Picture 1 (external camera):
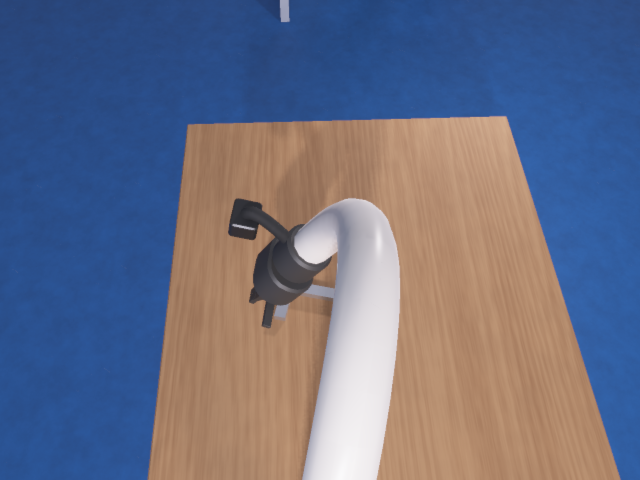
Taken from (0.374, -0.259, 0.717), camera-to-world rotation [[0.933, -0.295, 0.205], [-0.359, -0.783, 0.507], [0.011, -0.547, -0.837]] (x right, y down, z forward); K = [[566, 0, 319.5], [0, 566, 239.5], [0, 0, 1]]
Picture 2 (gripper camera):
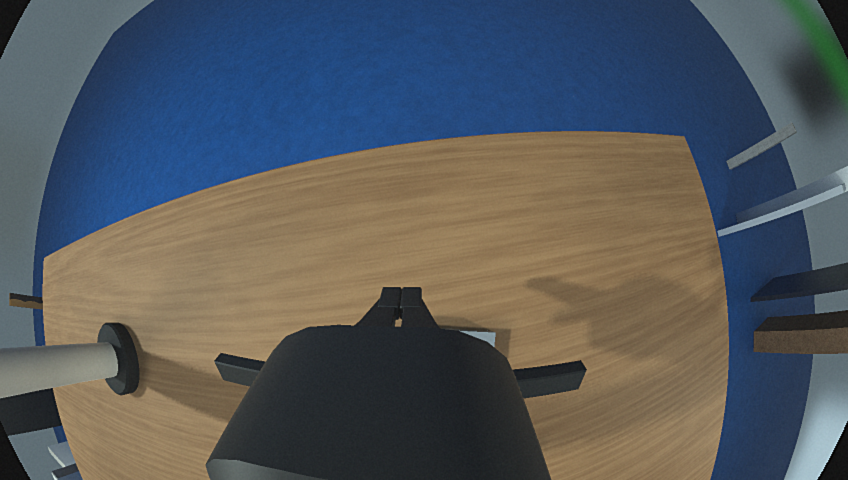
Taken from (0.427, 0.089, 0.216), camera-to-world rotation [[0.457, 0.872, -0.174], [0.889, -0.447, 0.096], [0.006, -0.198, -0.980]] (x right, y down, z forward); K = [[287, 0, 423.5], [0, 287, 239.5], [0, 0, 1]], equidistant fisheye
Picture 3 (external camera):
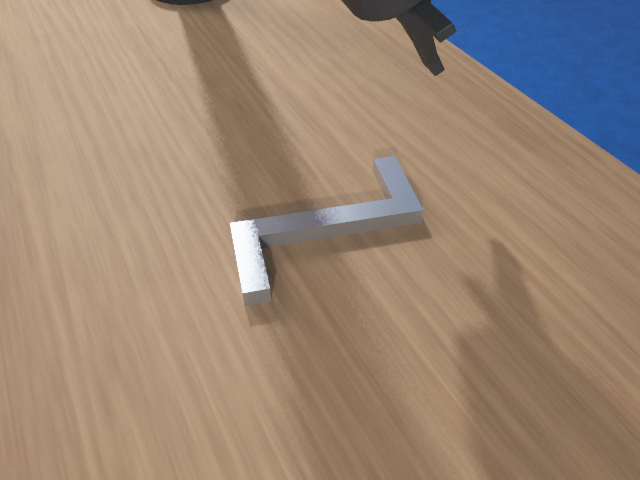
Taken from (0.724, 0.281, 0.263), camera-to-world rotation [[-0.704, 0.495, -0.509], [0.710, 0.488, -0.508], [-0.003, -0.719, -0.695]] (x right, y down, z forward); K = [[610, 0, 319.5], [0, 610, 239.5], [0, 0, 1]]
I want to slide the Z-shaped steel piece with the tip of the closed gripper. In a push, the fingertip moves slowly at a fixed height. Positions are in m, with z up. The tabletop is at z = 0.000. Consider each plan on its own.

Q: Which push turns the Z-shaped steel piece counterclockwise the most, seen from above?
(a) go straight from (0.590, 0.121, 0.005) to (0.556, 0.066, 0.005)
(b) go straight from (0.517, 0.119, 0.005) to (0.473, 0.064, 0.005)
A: (b)

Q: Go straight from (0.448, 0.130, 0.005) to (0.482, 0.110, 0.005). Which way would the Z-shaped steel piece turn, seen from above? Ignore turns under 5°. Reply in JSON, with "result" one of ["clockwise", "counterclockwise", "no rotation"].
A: {"result": "no rotation"}

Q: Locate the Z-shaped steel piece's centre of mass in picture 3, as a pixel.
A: (327, 222)
